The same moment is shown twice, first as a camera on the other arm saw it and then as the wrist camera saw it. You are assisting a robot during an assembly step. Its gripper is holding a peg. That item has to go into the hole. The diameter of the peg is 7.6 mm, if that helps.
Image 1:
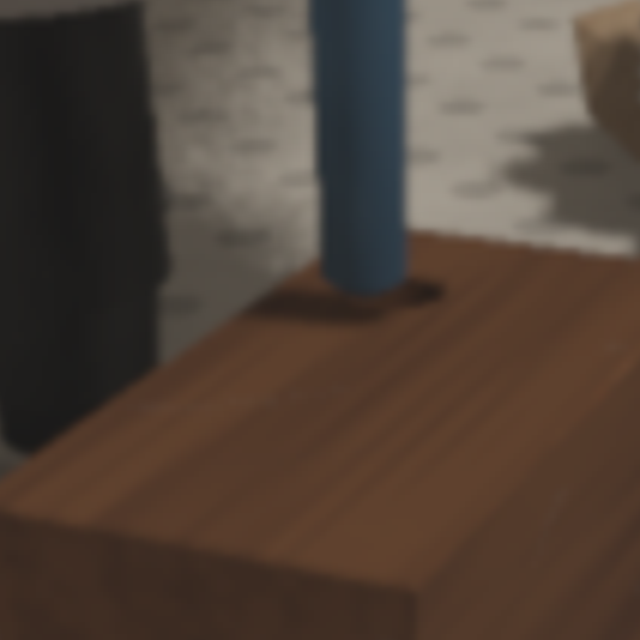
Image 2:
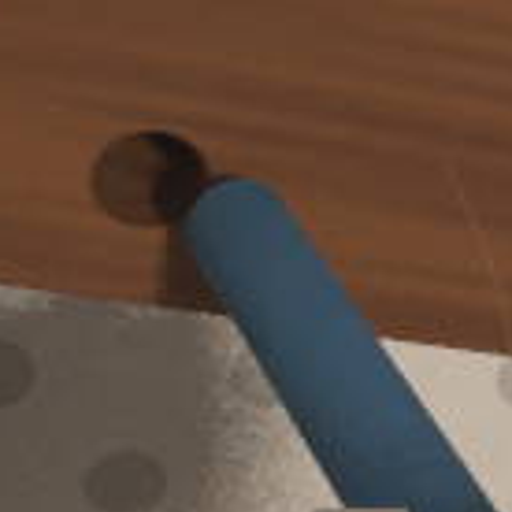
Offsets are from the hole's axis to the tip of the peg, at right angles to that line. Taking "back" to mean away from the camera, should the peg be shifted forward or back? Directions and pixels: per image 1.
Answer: back
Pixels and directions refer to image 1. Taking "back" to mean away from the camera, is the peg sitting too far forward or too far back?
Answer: too far forward
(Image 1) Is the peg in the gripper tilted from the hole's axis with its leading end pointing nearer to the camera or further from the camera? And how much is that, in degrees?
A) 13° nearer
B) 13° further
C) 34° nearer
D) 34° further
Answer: B
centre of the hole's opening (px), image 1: (396, 290)
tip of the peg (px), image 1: (364, 280)
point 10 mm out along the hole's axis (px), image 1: (391, 177)
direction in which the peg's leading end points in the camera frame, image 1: [-0.02, 0.68, 0.74]
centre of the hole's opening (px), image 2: (149, 183)
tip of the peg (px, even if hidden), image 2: (231, 217)
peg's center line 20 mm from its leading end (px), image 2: (316, 349)
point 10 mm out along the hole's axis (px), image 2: (156, 257)
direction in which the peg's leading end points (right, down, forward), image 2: [-0.41, -0.40, 0.82]
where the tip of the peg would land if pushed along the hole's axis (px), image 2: (228, 196)
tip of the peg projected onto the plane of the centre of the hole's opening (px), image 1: (365, 313)
